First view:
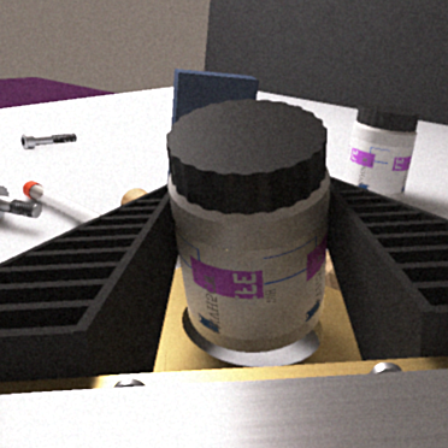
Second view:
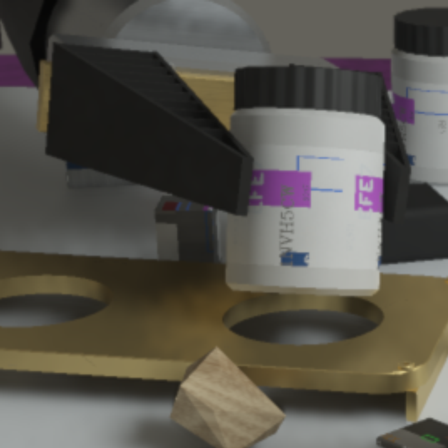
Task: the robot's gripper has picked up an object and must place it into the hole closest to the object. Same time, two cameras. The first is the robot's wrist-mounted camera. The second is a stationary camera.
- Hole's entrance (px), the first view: (253, 321)
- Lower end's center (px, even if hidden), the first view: (256, 301)
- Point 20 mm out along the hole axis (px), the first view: (260, 270)
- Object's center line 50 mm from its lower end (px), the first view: (249, 179)
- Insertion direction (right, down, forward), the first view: [-0.13, 0.94, 0.32]
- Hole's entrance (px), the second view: (303, 316)
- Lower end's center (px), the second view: (302, 292)
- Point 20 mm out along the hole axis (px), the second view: (301, 254)
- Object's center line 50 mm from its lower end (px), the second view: (307, 126)
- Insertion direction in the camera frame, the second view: [-0.02, 0.90, 0.43]
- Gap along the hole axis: 7.9 mm
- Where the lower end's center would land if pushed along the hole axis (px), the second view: (303, 316)
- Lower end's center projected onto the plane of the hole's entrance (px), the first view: (253, 321)
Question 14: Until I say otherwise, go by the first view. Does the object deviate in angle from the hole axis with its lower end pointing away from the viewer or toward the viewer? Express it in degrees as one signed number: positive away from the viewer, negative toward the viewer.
16
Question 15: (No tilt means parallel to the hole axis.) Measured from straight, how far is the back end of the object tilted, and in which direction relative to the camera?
16°, toward the camera
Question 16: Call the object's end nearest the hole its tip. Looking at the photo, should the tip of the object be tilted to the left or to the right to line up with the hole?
To the left.
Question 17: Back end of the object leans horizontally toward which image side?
Left
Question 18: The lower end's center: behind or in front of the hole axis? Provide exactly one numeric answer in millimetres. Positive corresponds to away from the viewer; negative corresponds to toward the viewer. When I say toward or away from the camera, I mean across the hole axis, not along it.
0.0
